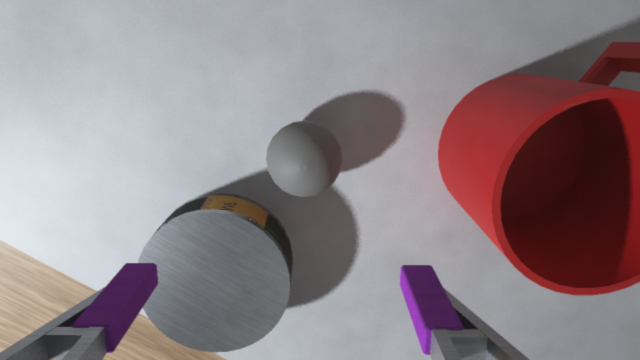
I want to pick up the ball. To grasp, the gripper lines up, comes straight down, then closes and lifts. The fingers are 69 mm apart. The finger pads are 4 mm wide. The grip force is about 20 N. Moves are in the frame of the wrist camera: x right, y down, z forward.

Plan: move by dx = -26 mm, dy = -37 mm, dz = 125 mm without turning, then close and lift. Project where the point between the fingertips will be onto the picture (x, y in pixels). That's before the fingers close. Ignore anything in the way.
[249, 160]

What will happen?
A finger hits the ball on the way in.
